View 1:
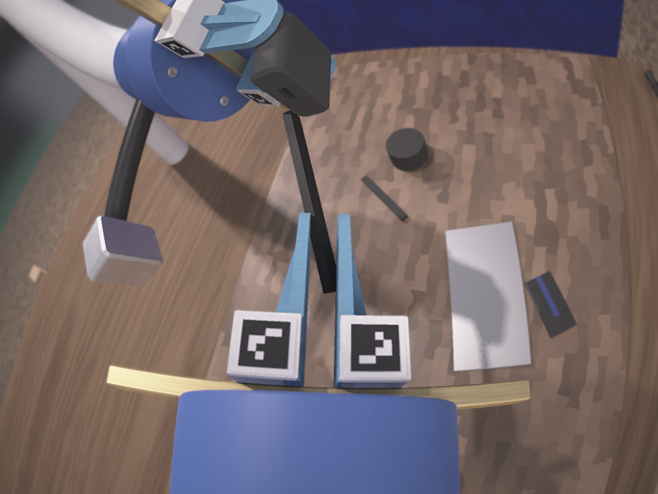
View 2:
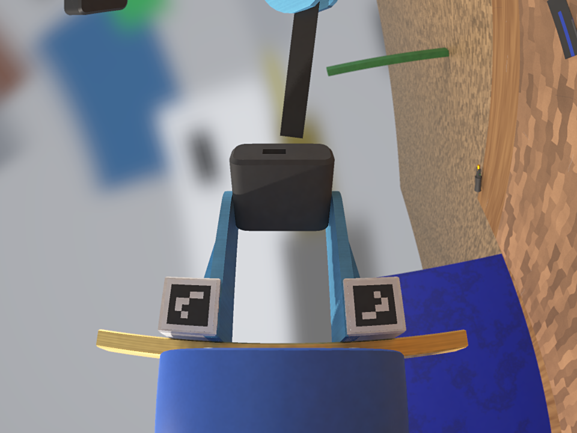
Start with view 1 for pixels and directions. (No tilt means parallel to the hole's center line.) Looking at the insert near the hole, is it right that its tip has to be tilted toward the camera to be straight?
Yes

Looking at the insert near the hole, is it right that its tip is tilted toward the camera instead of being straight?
No

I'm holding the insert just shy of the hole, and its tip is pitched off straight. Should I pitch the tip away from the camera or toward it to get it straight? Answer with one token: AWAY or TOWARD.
TOWARD

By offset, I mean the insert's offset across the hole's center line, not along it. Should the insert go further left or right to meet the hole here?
left

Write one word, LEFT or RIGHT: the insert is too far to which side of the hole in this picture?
RIGHT

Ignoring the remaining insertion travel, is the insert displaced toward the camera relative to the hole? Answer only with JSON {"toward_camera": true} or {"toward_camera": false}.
{"toward_camera": false}

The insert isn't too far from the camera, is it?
Yes, it is.

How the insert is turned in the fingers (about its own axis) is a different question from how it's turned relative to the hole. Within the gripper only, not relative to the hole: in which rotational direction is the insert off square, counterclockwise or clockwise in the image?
Counterclockwise

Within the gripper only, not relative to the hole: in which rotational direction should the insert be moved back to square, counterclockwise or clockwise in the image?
Clockwise

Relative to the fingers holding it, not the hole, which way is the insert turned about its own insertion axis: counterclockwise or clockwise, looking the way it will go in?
Counterclockwise

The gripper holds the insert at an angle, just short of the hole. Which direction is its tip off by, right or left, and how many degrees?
Left, 15 degrees
